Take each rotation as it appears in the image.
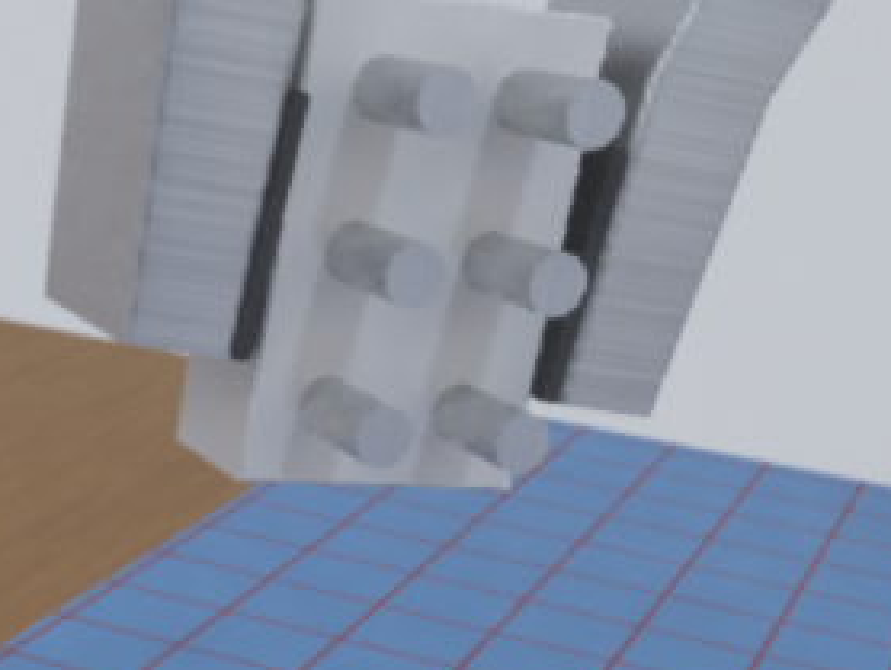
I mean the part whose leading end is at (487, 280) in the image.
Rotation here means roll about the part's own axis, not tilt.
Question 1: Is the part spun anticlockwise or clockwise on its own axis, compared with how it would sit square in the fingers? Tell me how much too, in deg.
Anticlockwise, 4 deg
